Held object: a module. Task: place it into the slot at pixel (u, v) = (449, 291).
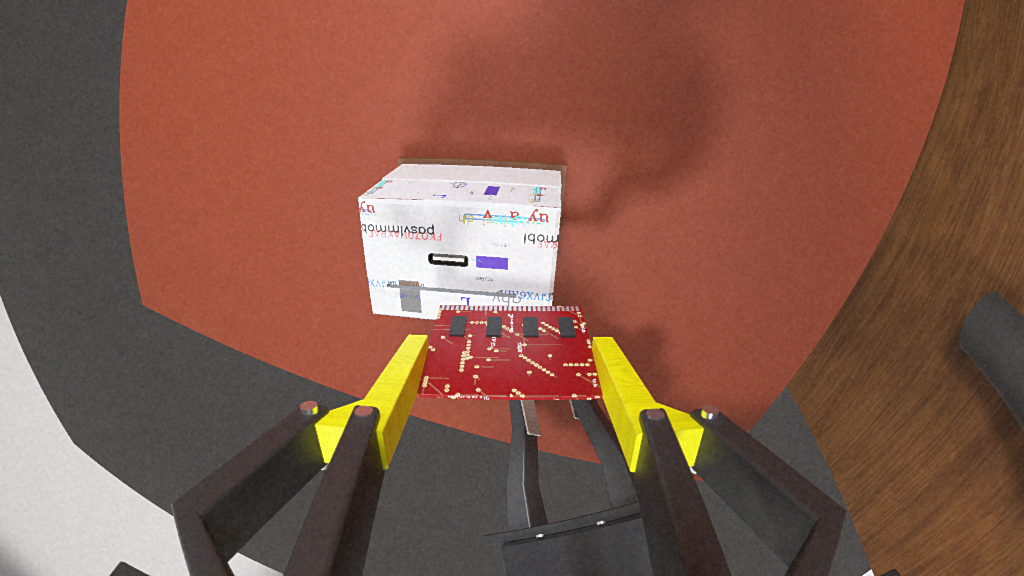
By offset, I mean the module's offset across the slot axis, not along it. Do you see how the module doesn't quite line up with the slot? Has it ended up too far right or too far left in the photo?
It's ended up too far right.
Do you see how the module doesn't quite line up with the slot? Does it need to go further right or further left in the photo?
It needs to go further left.
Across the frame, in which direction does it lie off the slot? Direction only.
right
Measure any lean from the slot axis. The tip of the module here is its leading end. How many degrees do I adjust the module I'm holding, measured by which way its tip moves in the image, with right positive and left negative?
5°
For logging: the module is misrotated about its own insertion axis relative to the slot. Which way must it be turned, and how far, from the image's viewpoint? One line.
clockwise 2 degrees
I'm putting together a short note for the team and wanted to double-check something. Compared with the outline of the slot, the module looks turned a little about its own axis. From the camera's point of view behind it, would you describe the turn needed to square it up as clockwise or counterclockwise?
Clockwise
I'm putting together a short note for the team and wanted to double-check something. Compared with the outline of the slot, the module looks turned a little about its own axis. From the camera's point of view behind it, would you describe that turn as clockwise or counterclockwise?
Counterclockwise
